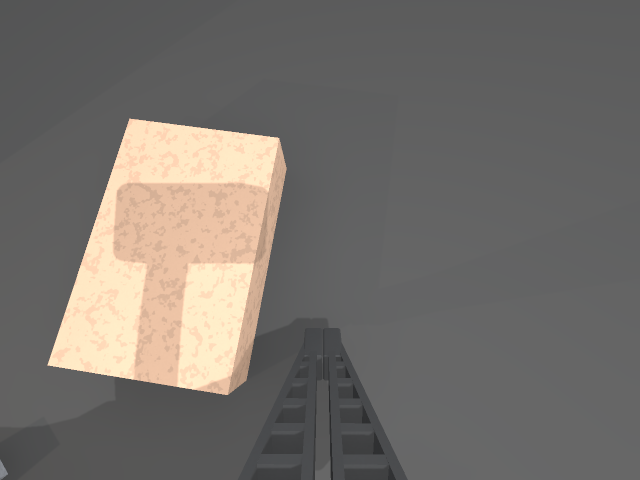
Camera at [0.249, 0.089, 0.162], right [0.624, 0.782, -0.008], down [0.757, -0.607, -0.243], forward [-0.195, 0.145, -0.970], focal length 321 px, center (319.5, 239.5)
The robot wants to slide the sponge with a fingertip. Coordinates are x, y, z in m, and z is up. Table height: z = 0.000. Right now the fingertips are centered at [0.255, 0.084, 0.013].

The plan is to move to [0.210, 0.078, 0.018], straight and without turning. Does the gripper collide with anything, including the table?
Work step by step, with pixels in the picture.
Path of the gripper's tip: [322, 339] to [250, 267]
Height above the table: 0.013 m to 0.018 m
After 0.031 m, a finger hits the sponge at [247, 291].
Answer: Yes

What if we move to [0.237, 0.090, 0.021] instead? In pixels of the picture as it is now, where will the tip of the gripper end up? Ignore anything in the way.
[307, 297]

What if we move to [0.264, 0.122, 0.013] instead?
[398, 300]
